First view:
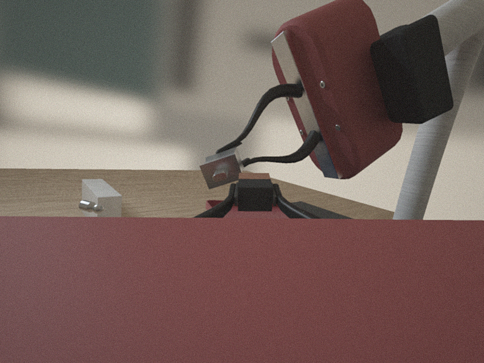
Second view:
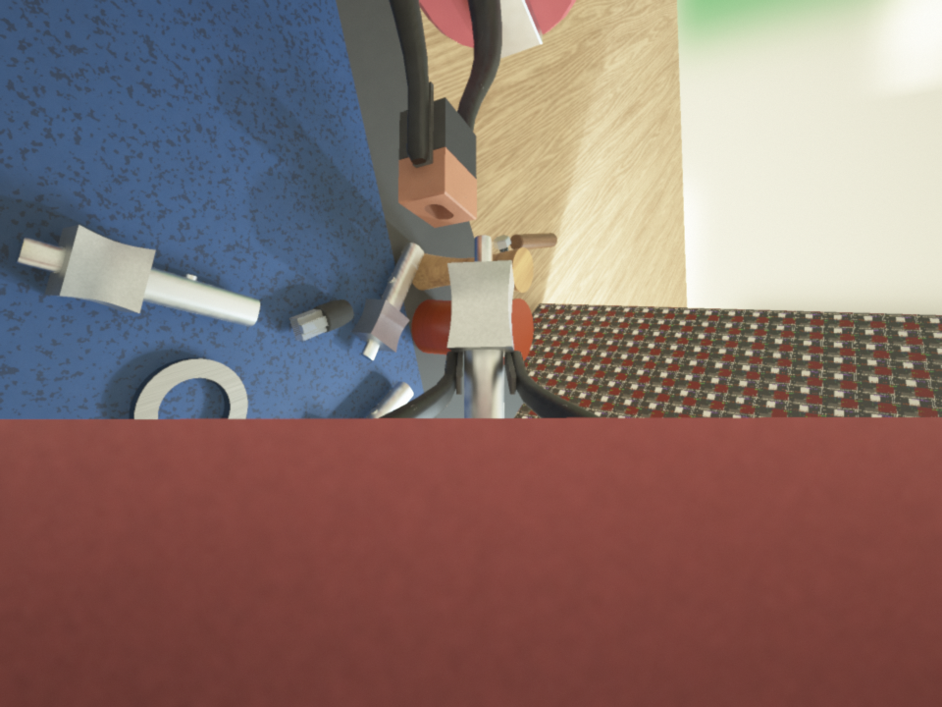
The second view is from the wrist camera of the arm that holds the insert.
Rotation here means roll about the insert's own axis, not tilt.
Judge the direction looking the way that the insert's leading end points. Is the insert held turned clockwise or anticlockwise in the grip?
Anticlockwise
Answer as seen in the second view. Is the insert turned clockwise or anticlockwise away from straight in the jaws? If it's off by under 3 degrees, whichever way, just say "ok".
Anticlockwise
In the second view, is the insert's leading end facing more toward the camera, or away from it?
Away
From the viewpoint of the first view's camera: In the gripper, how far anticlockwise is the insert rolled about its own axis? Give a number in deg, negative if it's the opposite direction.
-7
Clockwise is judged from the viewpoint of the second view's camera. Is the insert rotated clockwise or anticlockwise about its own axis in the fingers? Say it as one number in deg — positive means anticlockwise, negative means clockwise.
+7
